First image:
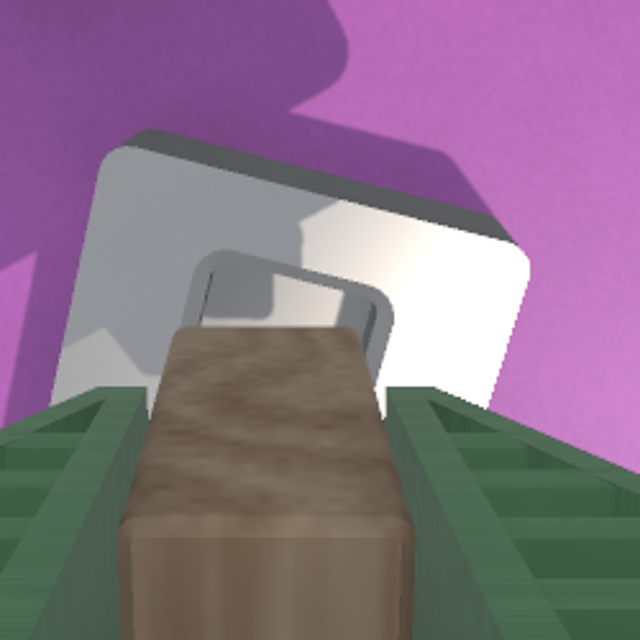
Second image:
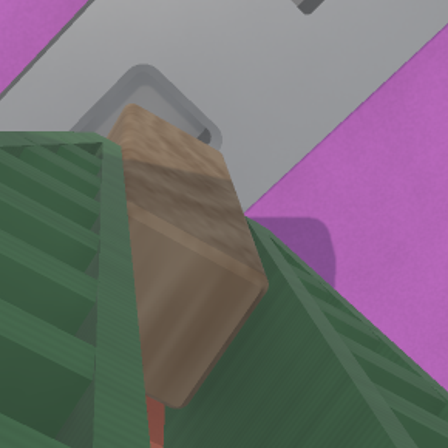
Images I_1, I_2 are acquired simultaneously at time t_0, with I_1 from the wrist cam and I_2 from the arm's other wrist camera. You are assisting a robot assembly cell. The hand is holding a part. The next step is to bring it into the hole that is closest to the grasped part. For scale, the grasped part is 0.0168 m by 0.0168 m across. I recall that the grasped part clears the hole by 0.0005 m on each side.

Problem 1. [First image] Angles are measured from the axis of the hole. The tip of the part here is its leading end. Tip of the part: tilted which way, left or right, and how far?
3° to the left
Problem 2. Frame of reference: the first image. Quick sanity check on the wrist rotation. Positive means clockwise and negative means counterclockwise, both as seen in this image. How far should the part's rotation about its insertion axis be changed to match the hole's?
14°
